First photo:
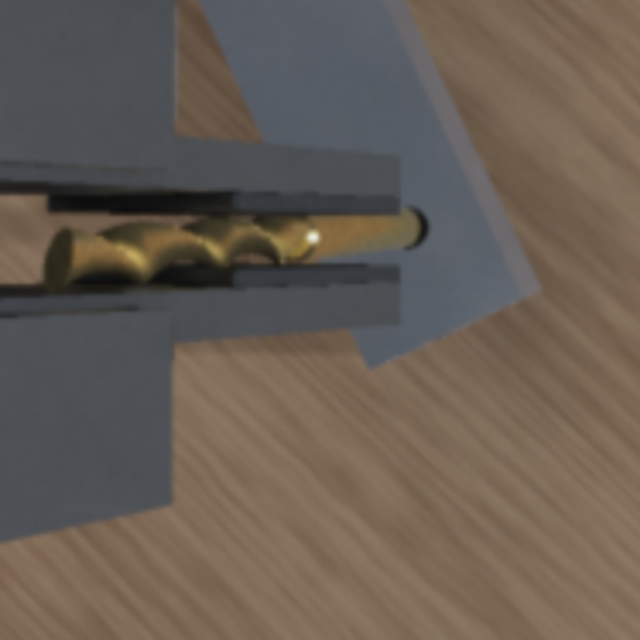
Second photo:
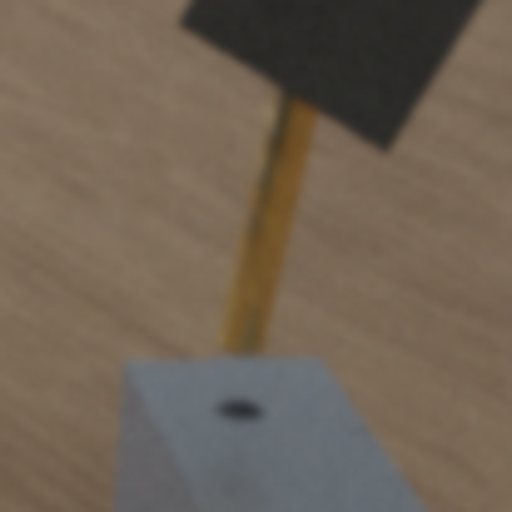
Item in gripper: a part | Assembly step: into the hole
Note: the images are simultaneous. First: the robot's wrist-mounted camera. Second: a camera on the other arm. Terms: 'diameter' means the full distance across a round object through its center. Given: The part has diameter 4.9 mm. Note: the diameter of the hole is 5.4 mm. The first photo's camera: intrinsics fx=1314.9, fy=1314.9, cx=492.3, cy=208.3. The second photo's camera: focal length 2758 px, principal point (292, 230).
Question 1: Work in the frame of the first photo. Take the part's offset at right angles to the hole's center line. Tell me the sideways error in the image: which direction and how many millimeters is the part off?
Right, 0.7 mm
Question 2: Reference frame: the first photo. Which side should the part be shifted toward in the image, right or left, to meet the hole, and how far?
Left, 0.7 mm
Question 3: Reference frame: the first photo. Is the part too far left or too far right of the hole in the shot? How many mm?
Right, 0.7 mm
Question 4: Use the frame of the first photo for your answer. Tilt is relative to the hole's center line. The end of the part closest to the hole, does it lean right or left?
It leans right.
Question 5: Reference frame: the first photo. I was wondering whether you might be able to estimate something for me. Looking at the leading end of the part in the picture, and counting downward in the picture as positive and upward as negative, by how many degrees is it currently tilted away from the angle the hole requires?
-2.4°
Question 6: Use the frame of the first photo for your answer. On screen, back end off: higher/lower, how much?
Lower, 2.4°
